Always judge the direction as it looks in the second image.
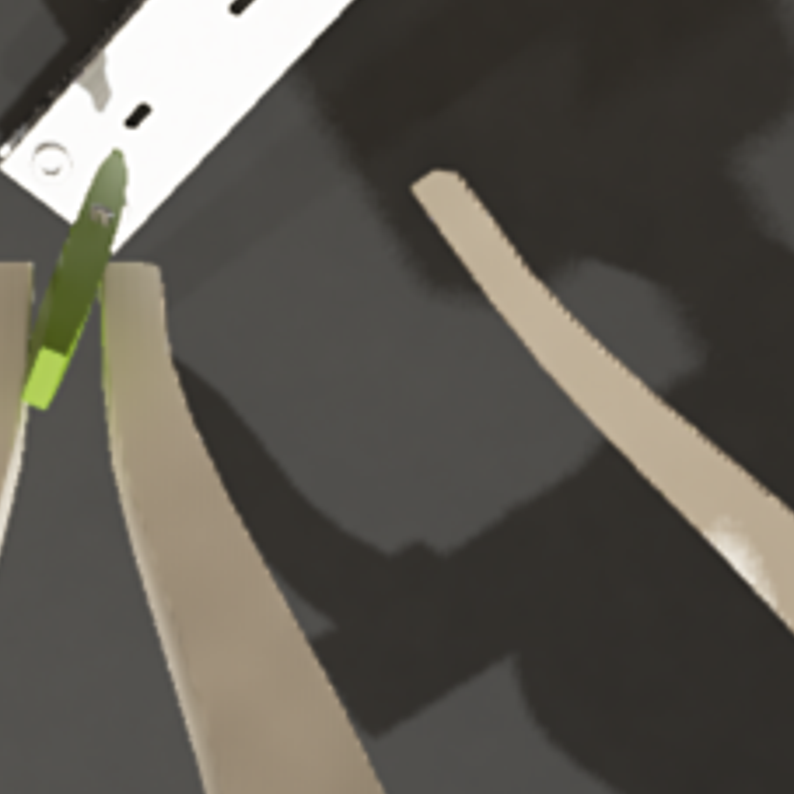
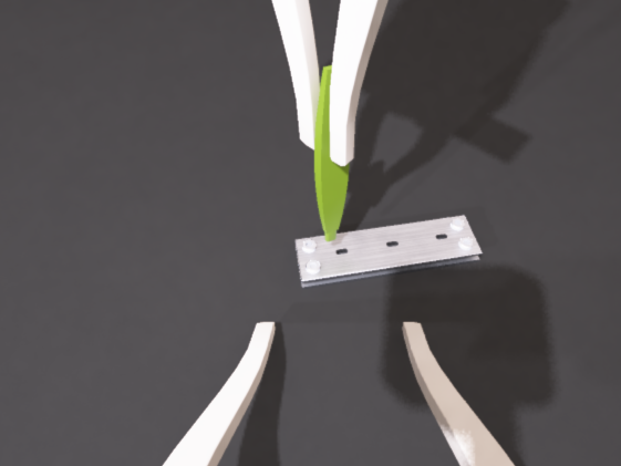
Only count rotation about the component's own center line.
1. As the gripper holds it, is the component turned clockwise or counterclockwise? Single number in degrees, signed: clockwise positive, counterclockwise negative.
21
